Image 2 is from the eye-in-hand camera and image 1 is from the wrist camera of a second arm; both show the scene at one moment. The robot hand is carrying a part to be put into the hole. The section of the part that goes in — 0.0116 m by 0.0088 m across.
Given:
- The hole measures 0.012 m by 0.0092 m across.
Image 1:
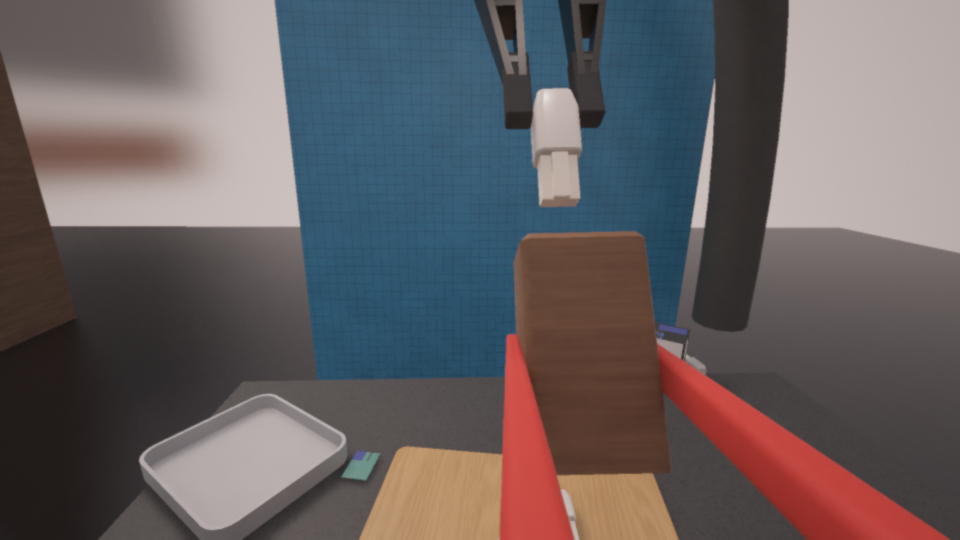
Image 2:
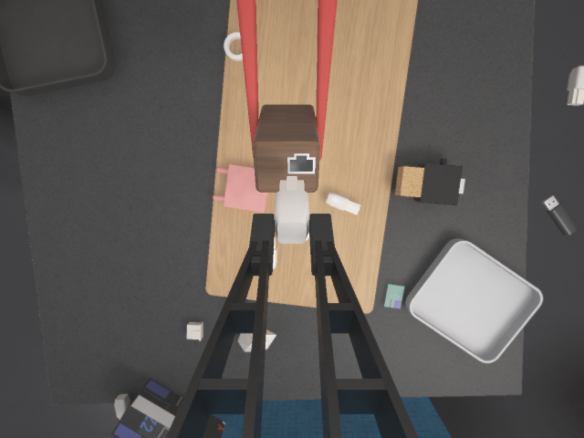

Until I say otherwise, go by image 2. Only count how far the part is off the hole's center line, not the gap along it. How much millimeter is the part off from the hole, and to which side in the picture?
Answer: 5 mm to the left
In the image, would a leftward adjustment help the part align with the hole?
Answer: No
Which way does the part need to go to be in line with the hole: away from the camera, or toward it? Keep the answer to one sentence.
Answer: It needs to go toward the camera.
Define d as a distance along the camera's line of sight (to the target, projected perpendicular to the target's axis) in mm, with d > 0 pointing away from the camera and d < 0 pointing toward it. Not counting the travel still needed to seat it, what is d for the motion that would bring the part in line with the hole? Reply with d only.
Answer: -3
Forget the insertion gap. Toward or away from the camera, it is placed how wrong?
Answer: Too far away from the camera
